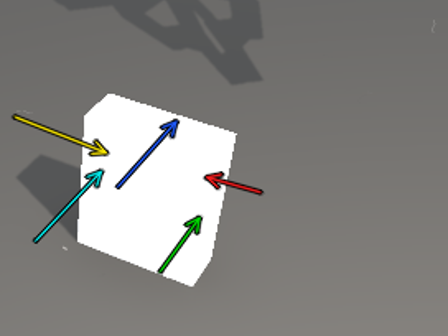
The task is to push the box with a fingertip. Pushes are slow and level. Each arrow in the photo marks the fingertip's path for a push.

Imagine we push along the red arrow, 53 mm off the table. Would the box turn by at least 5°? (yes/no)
no
